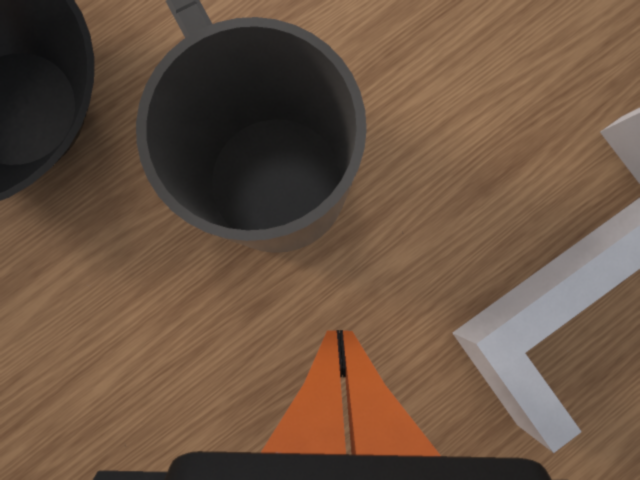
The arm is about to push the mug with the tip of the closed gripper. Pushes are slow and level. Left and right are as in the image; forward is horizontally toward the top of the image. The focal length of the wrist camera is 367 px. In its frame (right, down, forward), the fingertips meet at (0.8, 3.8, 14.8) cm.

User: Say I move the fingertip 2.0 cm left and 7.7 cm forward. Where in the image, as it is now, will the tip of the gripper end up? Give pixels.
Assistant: (290, 148)

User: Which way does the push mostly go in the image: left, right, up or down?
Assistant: up

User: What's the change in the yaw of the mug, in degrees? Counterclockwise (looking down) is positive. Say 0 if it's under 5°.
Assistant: 12
